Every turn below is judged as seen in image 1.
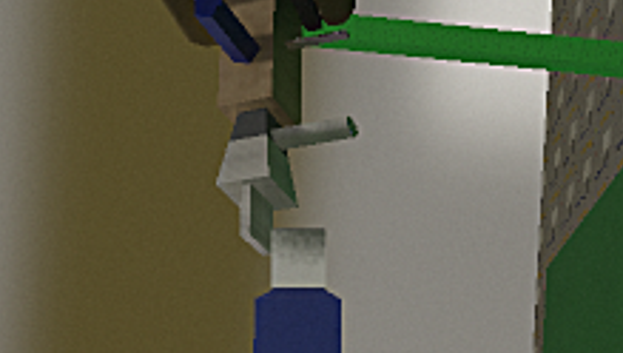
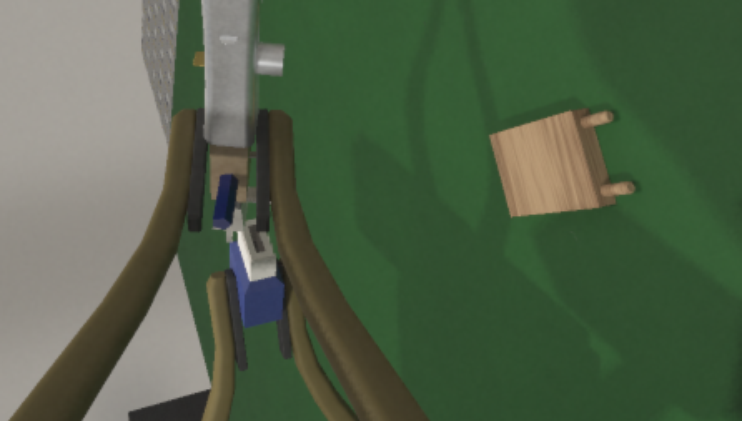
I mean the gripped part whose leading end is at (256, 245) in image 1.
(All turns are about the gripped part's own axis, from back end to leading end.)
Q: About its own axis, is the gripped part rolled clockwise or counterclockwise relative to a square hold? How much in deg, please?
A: 5° counterclockwise

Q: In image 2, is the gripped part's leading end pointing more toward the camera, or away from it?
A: away

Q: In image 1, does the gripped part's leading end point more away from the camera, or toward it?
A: toward
